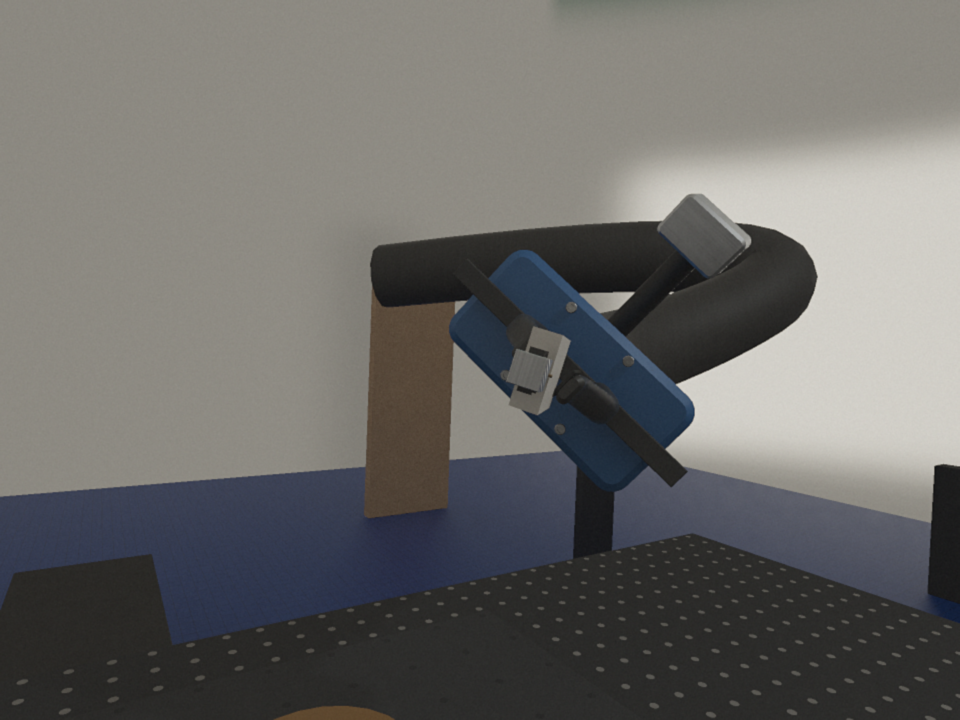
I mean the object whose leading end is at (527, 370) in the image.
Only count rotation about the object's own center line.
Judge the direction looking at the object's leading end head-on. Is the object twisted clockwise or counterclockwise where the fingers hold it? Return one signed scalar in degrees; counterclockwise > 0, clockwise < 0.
27
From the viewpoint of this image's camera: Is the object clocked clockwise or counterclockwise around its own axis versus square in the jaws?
Counterclockwise
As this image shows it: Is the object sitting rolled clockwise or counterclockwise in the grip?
Counterclockwise
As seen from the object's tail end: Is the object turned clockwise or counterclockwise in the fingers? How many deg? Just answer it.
Clockwise, 27 deg
